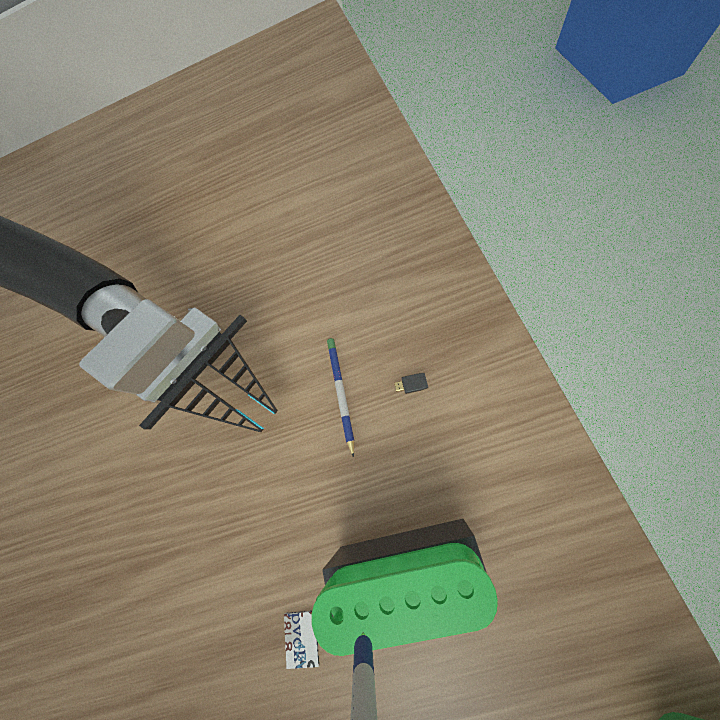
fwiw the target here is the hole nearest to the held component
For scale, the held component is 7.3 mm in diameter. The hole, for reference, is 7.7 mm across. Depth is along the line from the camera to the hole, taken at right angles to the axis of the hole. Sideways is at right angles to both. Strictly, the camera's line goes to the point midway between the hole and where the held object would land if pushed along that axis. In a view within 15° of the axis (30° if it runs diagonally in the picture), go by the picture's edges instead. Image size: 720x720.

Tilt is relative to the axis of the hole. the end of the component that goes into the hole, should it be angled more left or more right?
right

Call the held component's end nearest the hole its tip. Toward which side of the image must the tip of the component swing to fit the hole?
Right

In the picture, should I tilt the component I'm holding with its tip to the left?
No

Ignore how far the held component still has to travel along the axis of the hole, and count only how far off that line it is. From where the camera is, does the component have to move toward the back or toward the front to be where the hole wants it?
back

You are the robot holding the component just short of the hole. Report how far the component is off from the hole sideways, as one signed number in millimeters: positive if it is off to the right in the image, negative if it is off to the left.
+3.9 mm

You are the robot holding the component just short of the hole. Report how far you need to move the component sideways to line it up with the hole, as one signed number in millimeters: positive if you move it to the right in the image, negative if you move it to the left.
-3.9 mm

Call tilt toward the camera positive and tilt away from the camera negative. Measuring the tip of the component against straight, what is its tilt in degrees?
-12°

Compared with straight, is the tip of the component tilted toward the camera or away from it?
The tip is tilted 12° away from the camera.
